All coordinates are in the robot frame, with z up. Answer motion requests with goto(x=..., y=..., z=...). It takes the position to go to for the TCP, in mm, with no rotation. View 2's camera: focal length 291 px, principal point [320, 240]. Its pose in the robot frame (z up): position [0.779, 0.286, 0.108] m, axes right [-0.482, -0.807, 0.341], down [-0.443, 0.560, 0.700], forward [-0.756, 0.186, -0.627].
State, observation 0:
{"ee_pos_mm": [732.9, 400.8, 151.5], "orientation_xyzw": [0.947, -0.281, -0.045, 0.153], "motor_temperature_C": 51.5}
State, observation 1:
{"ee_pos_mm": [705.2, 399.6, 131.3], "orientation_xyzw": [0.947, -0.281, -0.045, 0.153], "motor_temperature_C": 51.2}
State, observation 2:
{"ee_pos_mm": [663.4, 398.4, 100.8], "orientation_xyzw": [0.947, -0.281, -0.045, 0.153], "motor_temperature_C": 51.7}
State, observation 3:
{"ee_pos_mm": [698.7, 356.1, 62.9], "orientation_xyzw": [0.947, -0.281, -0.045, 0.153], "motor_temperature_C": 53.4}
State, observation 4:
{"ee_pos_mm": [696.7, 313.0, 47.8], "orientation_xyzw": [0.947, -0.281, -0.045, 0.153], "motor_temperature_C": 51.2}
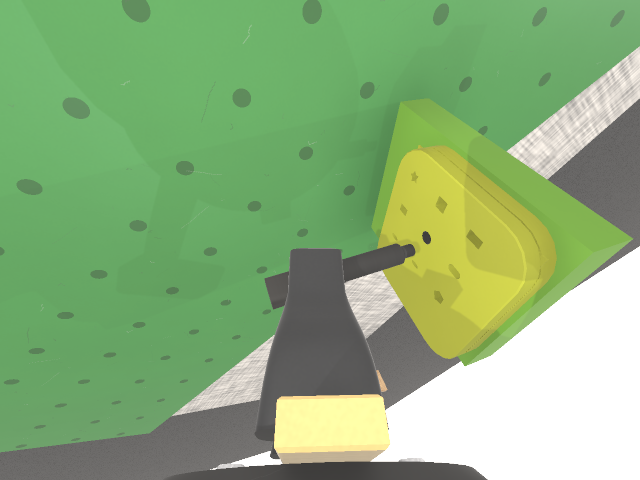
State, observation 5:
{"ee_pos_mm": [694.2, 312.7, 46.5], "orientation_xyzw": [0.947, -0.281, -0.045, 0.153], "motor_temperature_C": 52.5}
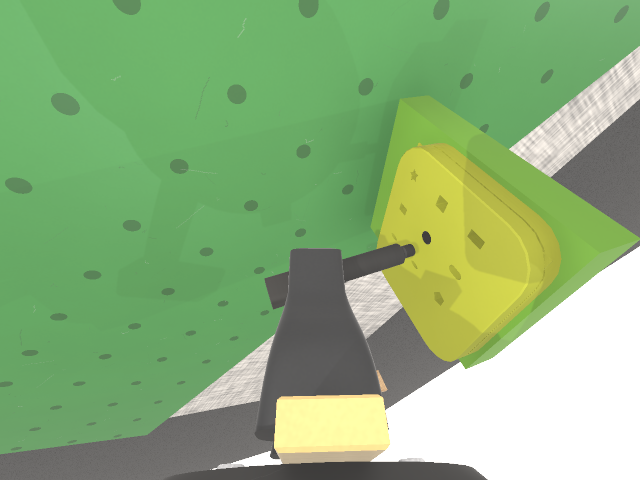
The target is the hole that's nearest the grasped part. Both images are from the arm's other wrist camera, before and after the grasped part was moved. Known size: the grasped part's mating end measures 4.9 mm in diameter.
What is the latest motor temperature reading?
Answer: 52.5 C
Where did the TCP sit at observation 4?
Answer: [696.7, 313.0, 47.8]
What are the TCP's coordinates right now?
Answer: [694.2, 312.7, 46.5]
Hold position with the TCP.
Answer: goto(x=694.2, y=312.7, z=46.5)
